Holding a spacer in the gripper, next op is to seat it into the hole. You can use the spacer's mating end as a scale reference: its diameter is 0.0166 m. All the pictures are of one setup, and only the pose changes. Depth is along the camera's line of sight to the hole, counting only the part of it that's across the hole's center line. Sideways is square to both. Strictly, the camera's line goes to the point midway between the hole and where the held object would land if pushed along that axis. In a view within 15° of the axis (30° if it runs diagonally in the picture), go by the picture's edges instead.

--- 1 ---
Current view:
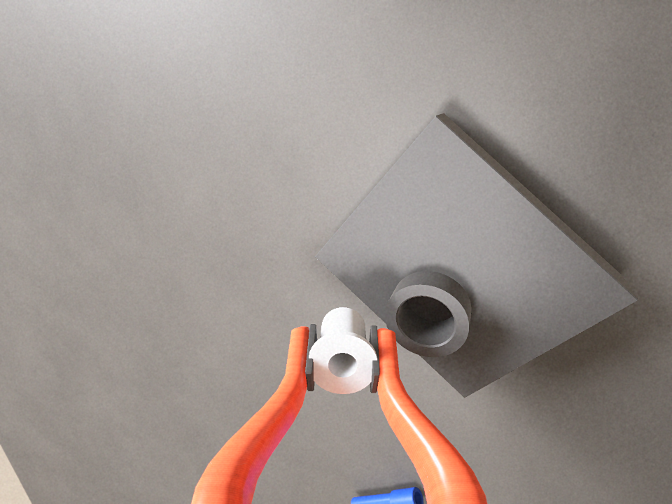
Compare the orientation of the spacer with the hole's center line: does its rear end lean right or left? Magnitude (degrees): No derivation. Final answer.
right, 18.1°

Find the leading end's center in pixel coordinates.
(343, 326)

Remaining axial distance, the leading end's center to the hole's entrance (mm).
3.2 mm

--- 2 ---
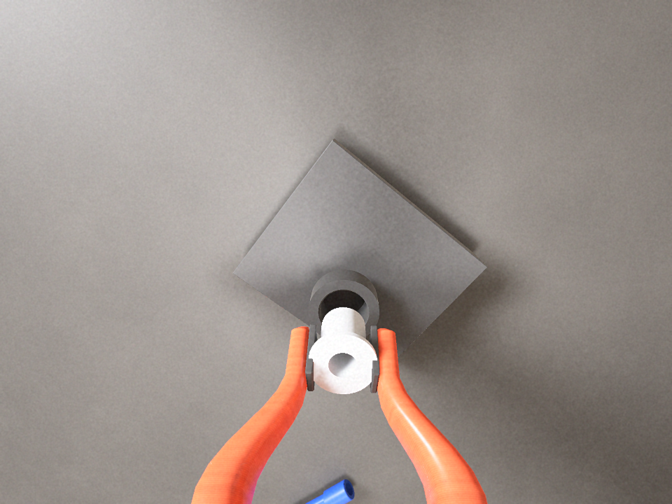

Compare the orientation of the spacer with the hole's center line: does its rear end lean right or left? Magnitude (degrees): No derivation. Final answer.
0.0°

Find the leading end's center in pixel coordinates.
(343, 326)

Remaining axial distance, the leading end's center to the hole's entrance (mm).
11.2 mm

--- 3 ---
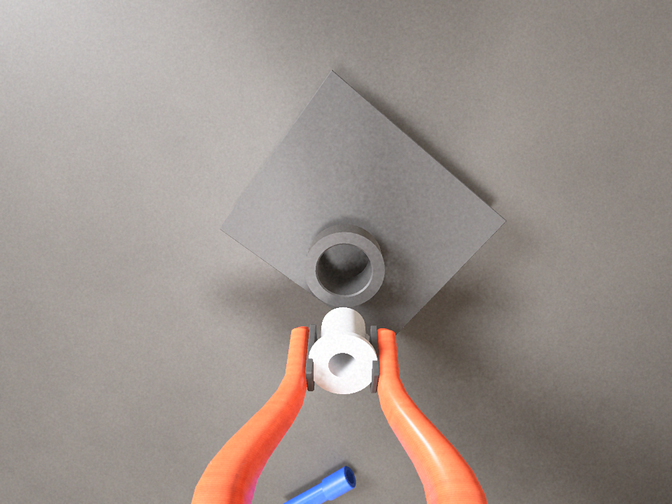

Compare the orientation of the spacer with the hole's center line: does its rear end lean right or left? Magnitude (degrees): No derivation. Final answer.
0.0°

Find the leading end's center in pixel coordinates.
(343, 326)

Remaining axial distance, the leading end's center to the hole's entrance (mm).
0.4 mm

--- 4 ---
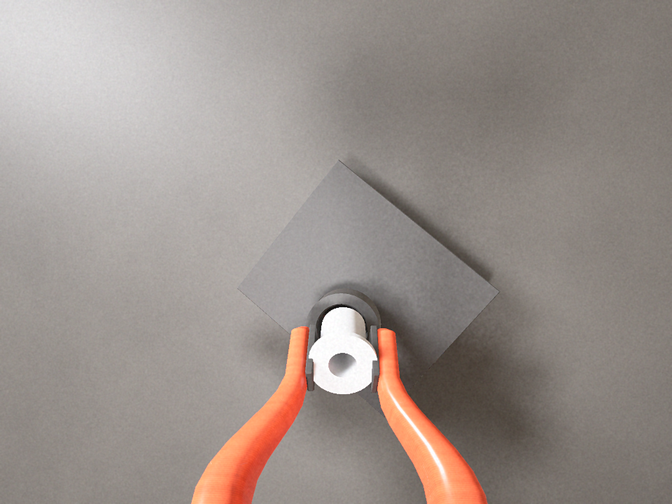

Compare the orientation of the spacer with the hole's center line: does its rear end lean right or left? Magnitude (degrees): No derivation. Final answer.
right, 12.7°

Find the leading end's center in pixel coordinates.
(343, 326)

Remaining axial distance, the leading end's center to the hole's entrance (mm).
2.5 mm

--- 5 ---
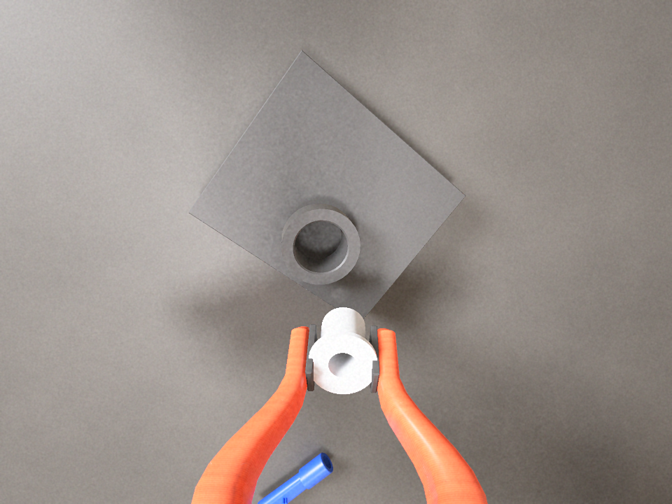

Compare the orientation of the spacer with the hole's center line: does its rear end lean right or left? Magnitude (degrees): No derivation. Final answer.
left, 9.4°

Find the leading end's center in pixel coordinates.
(343, 326)

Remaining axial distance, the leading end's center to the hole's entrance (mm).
6.1 mm

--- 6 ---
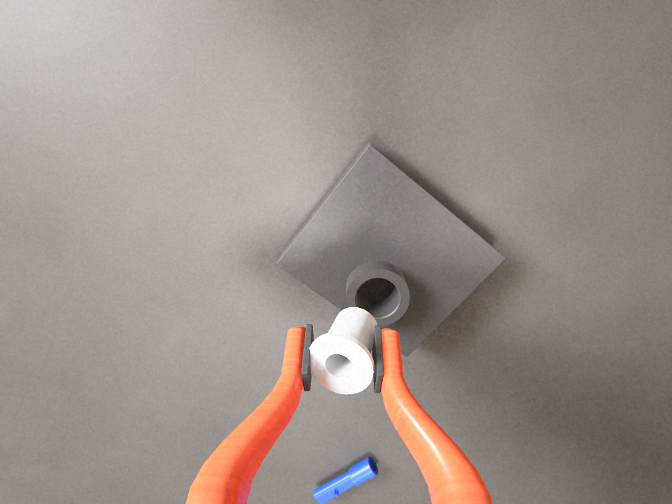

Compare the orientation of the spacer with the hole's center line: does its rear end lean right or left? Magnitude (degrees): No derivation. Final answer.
left, 15.2°

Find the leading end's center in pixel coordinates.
(356, 326)

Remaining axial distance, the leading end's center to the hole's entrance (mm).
29.1 mm

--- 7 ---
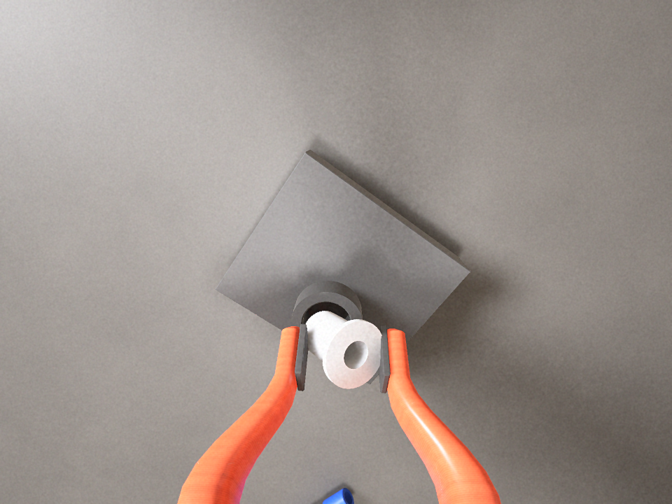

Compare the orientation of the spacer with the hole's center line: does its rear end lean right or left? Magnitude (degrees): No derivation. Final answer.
right, 29.8°

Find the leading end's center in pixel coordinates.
(322, 332)

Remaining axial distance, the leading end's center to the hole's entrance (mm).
10.5 mm

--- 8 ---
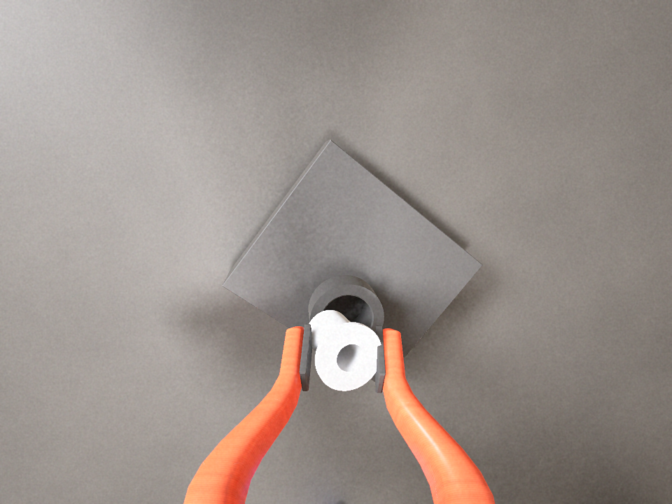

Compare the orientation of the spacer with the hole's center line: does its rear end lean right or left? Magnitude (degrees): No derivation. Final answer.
right, 12.6°

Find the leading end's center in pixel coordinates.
(328, 330)

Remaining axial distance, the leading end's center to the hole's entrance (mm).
3.2 mm
